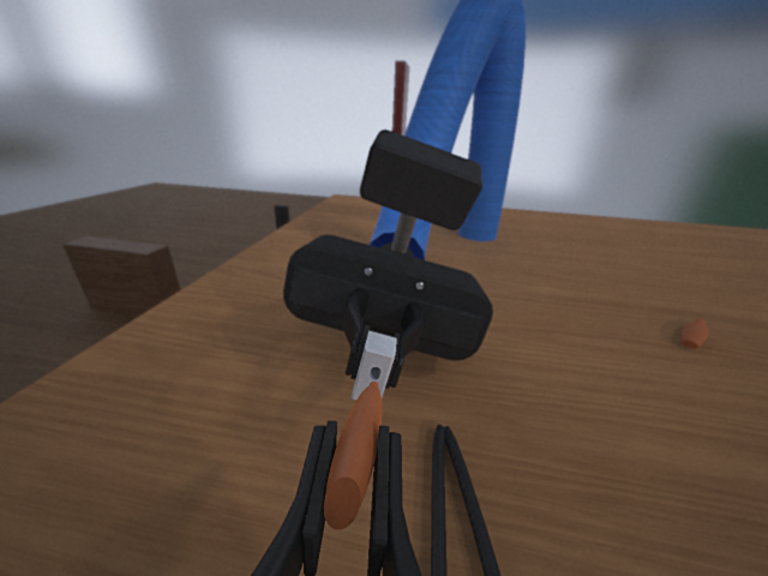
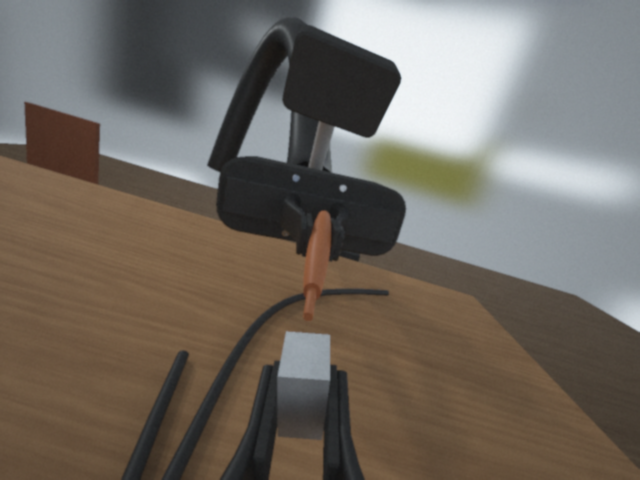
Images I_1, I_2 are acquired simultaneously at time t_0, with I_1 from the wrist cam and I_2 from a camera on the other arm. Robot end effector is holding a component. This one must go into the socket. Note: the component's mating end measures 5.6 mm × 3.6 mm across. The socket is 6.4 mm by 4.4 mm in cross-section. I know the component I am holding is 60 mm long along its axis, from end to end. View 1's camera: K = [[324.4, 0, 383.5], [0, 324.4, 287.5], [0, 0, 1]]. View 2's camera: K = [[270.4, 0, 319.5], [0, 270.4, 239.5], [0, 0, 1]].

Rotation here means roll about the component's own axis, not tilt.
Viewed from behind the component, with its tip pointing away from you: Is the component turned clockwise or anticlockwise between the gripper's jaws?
Clockwise
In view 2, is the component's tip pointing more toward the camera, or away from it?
Toward
